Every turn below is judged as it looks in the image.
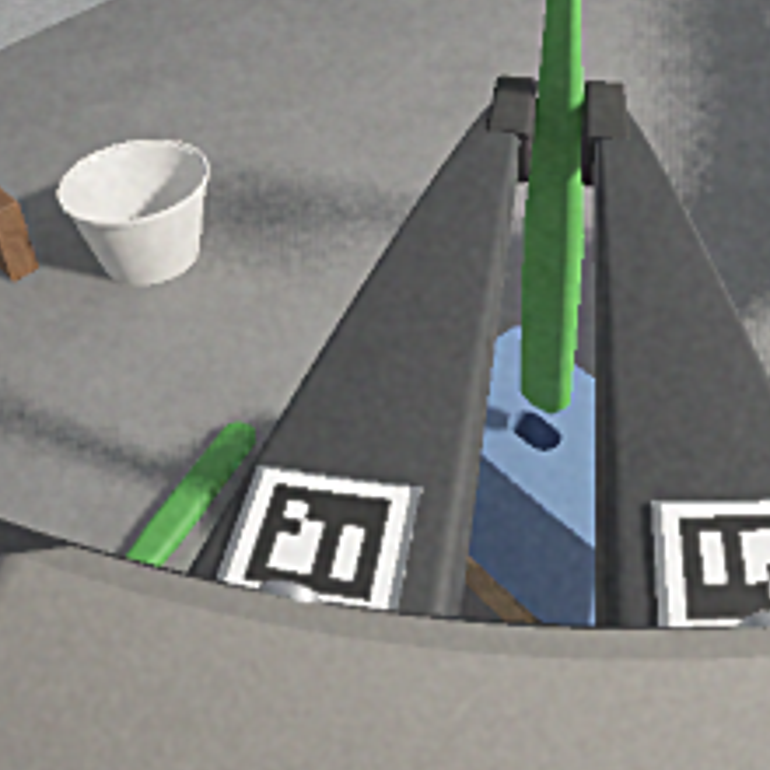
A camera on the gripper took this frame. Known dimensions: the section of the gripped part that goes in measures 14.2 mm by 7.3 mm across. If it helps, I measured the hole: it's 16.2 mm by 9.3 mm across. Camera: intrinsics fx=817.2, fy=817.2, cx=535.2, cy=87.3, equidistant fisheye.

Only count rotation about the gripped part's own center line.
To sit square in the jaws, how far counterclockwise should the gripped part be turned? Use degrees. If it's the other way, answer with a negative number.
31.2
